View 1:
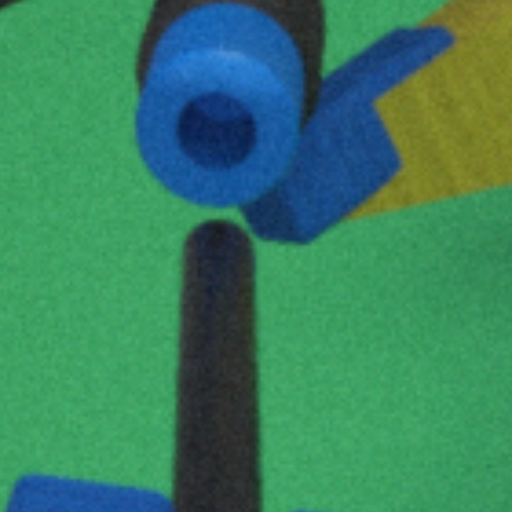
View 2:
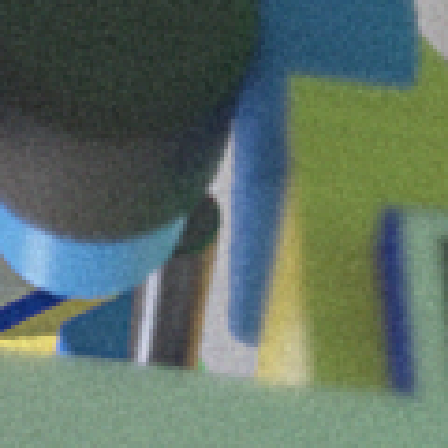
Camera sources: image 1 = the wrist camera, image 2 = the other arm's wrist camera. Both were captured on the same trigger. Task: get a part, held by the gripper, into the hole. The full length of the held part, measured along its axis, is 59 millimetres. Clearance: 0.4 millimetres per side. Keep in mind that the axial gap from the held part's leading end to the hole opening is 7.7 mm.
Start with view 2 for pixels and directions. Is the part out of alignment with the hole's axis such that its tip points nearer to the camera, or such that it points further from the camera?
Further

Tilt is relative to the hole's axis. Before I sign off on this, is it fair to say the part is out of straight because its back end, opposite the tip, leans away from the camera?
No

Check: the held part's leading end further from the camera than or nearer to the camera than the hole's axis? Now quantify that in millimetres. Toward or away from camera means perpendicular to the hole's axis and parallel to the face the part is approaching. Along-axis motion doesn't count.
3.3 mm further

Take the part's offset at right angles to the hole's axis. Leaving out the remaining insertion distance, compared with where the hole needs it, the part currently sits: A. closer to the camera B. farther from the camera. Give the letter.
B

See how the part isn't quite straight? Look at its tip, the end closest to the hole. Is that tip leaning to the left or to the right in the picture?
Left
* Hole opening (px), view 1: (216, 131)
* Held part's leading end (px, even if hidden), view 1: (218, 251)
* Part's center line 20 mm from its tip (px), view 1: (218, 353)
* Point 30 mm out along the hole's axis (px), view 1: (187, 265)
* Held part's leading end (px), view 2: (181, 215)
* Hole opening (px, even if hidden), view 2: (86, 204)
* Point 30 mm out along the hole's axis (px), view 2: (69, 330)
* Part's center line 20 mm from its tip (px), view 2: (169, 312)
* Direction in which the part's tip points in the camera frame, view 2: [0.08, -0.48, -0.88]
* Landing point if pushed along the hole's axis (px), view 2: (190, 178)
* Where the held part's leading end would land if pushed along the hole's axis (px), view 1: (224, 218)
